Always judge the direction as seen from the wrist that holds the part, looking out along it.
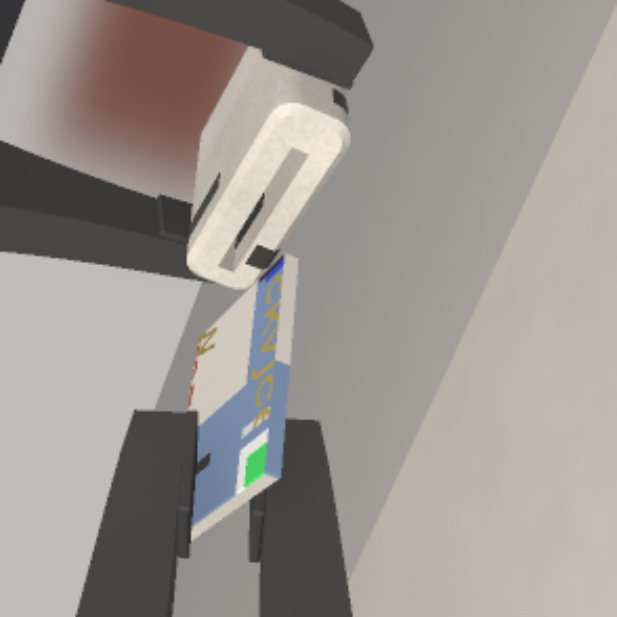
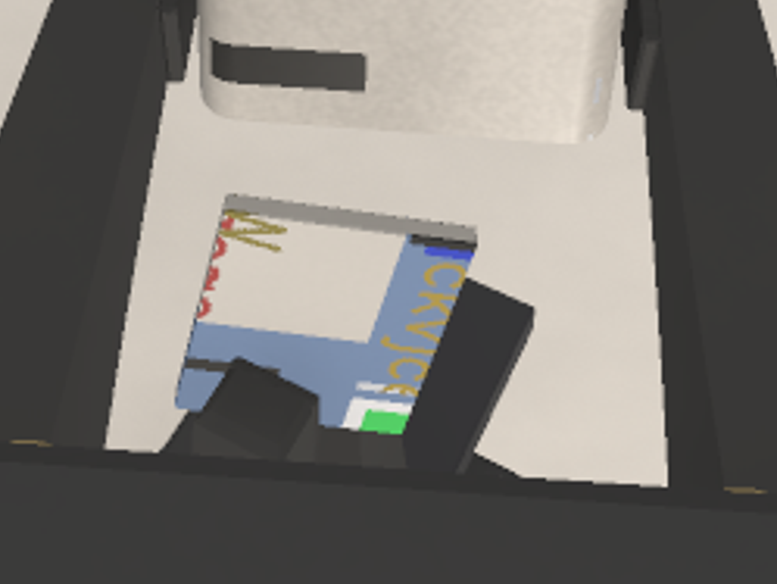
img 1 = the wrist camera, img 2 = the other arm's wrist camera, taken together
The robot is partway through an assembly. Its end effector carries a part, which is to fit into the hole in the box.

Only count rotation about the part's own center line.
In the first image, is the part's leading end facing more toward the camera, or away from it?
Away

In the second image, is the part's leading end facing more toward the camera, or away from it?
Toward

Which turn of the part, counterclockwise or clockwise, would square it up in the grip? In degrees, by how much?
Counterclockwise, 27°
